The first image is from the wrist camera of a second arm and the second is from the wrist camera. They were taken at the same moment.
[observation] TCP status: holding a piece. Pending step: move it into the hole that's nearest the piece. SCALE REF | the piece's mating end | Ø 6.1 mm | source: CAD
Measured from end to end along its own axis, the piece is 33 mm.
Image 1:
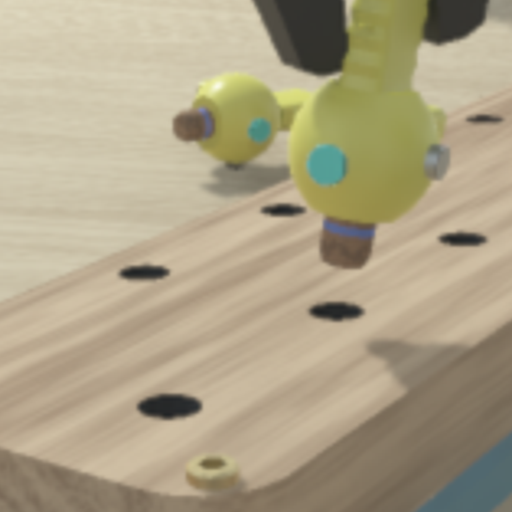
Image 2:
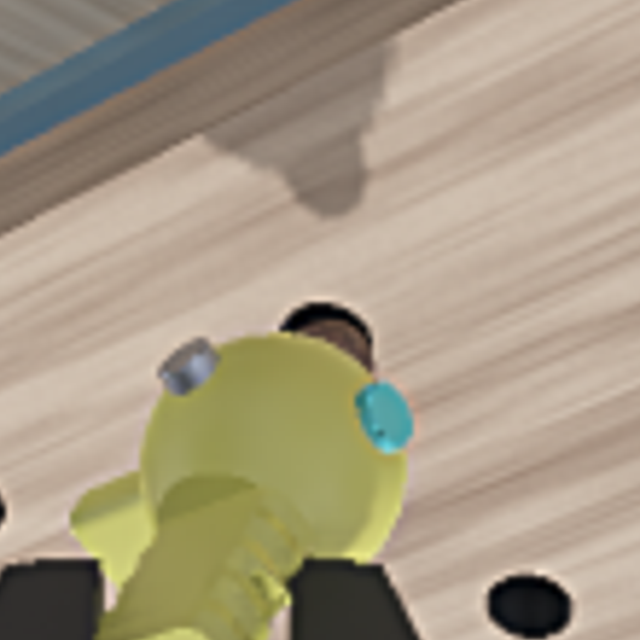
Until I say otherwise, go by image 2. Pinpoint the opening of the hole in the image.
[325, 340]
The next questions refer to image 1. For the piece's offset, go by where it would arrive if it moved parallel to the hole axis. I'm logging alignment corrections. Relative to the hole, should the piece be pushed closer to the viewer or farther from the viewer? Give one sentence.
It should be pushed farther from the viewer.
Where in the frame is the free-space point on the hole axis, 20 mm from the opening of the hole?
[338, 149]
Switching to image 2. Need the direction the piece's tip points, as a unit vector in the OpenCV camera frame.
[0.33, -0.51, 0.80]
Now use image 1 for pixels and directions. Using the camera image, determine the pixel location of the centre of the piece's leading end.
[342, 263]
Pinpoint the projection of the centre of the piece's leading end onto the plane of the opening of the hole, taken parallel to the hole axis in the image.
[341, 327]
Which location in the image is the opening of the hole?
[336, 311]
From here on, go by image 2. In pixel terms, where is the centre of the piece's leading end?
[338, 349]
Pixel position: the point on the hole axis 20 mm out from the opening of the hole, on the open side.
[282, 520]
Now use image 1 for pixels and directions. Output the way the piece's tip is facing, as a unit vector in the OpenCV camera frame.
[-0.14, 0.95, 0.28]
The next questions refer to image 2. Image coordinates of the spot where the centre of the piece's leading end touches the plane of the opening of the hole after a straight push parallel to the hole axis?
[353, 284]
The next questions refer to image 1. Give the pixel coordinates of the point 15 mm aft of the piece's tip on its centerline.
[366, 136]
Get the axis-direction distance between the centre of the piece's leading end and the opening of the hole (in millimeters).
7.8
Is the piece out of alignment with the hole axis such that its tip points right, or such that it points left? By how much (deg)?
9° left
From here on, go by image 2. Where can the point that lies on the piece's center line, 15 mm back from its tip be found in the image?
[264, 482]
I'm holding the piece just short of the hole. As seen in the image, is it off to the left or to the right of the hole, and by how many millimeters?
To the right, 1.0 mm
